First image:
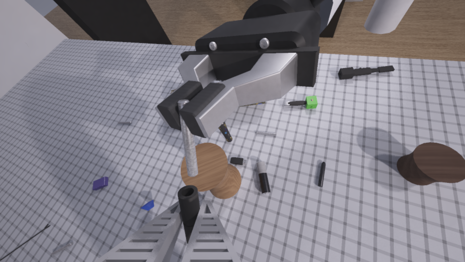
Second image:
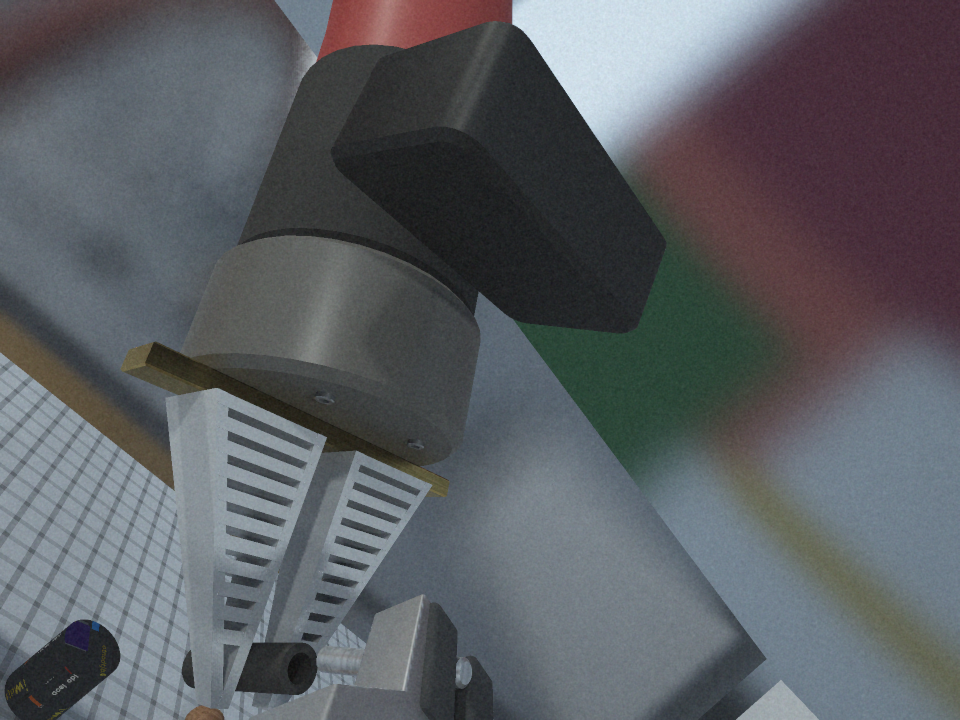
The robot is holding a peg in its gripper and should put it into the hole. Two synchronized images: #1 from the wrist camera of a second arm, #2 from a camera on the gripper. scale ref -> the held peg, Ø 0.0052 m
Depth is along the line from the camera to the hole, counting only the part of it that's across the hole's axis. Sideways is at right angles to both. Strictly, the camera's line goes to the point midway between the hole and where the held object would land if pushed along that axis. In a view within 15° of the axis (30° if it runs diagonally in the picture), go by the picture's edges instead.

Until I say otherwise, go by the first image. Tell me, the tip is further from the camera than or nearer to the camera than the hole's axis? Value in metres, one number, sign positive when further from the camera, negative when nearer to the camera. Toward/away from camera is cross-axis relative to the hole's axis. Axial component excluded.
-0.0032
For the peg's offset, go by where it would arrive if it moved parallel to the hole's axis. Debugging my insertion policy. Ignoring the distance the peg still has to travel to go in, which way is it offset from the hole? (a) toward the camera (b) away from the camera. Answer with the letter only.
a
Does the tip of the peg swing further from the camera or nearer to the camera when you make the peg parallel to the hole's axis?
Further
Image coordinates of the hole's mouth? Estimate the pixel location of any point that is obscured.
[187, 191]
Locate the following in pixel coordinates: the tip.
[193, 174]
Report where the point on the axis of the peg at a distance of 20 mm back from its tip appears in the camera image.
[188, 138]
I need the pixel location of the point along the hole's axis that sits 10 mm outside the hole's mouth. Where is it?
[185, 177]
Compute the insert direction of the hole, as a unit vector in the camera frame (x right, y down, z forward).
[0.01, 0.92, 0.40]
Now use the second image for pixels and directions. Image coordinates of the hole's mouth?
[299, 668]
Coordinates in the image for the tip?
[323, 658]
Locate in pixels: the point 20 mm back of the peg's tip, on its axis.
[393, 665]
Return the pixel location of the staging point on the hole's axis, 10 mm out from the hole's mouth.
[329, 669]
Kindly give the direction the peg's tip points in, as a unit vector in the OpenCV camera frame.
[-0.82, 0.19, 0.54]
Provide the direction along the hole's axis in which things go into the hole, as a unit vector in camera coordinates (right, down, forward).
[-0.82, 0.24, 0.53]
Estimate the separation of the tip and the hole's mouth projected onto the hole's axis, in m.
0.0128 m
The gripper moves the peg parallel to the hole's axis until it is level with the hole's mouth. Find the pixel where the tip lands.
[284, 658]
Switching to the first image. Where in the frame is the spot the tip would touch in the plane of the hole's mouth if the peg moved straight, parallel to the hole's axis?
[195, 194]
